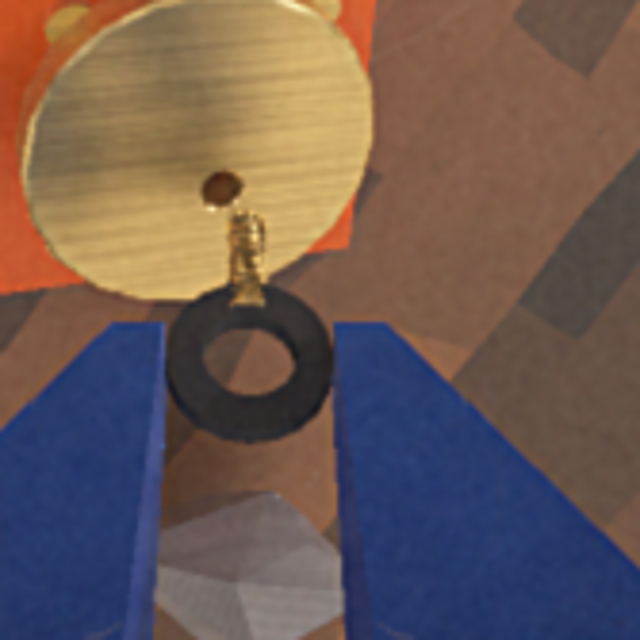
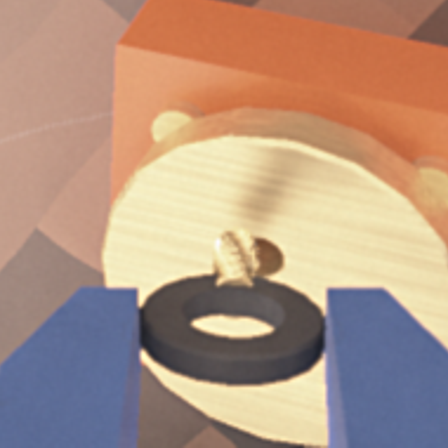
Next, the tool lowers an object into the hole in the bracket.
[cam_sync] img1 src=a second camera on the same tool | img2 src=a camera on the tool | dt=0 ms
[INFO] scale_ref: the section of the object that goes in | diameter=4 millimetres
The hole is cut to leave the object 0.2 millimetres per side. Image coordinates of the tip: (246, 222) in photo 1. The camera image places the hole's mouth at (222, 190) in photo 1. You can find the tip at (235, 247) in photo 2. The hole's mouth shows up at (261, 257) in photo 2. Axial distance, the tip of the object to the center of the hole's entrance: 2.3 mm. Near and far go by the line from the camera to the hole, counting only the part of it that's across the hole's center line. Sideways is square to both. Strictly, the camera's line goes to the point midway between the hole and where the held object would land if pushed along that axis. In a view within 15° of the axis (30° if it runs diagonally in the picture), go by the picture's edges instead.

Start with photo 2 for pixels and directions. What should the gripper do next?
Swing the object's rear end 9.1° to the left and 19.3° away from the viewer, pivoting on its tip. Shift the object 2.5 mm to the right and 1.8 mm away from the viewer. Then slide it straight in.
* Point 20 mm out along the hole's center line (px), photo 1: (284, 323)
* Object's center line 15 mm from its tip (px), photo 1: (248, 357)
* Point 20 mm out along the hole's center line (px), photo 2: (195, 411)
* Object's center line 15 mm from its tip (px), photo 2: (232, 323)
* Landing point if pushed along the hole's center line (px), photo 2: (242, 231)
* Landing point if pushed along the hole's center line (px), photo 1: (239, 208)

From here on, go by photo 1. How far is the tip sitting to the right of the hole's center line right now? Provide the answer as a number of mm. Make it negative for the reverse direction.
0.8

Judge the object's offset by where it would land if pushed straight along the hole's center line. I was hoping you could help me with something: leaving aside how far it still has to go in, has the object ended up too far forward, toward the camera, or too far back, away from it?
back
